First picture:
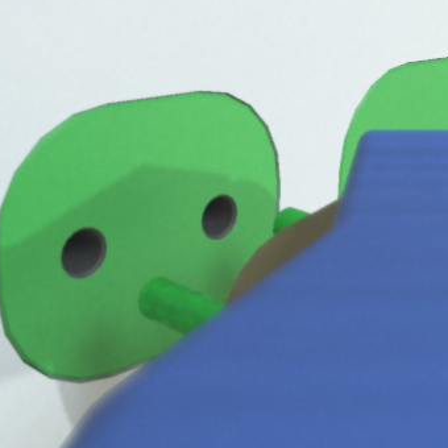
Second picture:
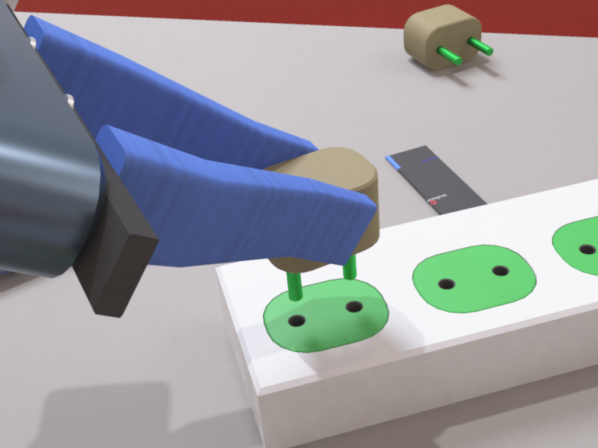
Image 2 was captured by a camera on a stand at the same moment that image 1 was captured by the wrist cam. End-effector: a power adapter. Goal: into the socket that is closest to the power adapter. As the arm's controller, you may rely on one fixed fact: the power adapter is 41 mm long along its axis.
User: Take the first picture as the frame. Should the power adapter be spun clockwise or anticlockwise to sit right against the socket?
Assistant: clockwise
